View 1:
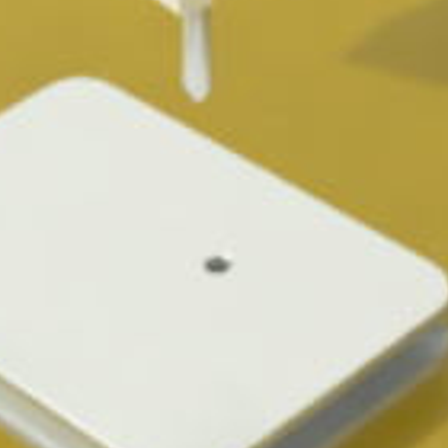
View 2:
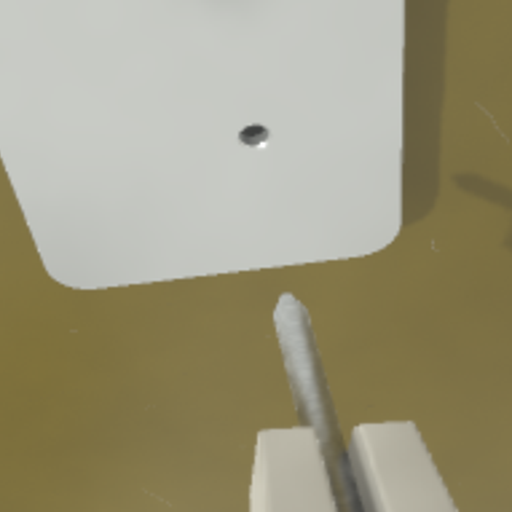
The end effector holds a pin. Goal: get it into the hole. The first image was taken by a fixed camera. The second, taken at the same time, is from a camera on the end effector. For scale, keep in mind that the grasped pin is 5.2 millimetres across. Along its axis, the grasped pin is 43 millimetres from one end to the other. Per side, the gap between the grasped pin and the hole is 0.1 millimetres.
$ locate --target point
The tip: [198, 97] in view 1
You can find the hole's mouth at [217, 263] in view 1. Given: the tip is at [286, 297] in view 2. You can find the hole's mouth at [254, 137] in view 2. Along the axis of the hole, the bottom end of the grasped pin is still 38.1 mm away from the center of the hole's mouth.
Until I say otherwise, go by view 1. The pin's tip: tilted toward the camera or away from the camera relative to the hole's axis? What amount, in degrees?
2.1° toward
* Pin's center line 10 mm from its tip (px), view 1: [198, 52]
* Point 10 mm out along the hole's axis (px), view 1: [215, 222]
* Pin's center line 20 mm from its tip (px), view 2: [317, 419]
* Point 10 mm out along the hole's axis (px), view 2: [262, 175]
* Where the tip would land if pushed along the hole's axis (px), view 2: [252, 128]
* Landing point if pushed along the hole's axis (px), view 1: [208, 258]
